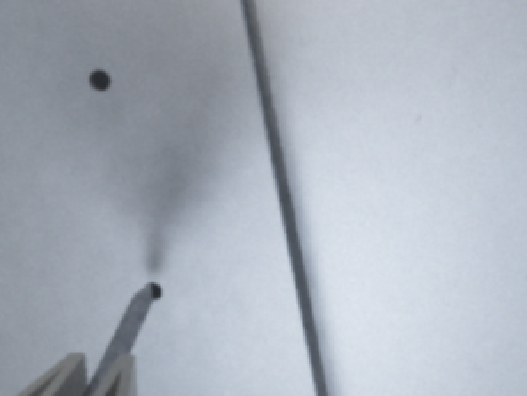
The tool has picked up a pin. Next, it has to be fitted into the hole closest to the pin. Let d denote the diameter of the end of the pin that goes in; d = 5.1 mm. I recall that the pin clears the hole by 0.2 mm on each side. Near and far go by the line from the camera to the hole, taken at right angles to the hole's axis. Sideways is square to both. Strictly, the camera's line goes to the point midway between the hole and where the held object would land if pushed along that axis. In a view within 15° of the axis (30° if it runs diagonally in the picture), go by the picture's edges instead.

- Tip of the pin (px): [149, 285]
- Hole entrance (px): [152, 291]
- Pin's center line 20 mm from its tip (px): [129, 327]
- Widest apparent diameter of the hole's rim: 20 px
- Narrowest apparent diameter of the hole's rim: 18 px
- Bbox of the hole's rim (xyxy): [142, 282, 162, 300]
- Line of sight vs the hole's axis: 33°
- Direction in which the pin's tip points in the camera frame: [-0.07, -0.24, 0.97]
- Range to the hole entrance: 17.1 cm
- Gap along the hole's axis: 2 mm
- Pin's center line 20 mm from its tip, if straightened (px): [120, 326]
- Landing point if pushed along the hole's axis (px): [152, 281]
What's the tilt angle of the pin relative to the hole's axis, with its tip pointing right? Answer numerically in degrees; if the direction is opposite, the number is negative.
-5
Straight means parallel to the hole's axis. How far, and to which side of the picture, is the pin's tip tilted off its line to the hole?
5° to the left
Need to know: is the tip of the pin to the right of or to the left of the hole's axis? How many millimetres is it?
2 mm left
